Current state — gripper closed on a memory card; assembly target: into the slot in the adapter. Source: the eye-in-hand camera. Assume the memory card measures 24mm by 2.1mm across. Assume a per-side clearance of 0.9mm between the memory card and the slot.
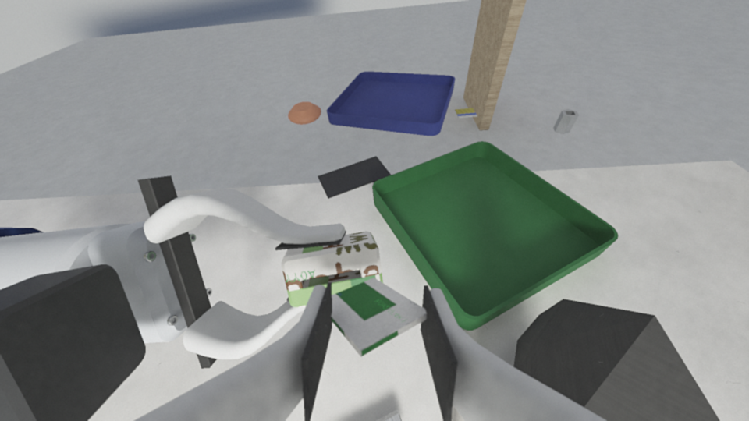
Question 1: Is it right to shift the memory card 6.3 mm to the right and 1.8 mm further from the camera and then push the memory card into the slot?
No. That move goes the wrong way. Tilt the memory card's tail end 23° to the left and 5° further from the camera, pivoting on its leading end. Move the memory card 6.3 mm to the left and 1.8 mm further from the camera. Then push it straight in.
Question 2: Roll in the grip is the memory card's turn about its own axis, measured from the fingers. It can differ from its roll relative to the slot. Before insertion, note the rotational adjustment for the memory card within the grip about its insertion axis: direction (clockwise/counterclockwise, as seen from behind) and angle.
Clockwise, 11°
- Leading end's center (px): (347, 290)
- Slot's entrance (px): (331, 279)
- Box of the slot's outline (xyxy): [301, 269, 361, 288]
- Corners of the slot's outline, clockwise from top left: (301, 280), (360, 269), (361, 277), (302, 288)
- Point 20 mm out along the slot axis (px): (331, 305)
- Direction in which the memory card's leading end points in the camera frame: [-0.52, -0.10, 0.85]
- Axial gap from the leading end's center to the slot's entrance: 14.0 mm
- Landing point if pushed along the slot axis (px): (346, 274)
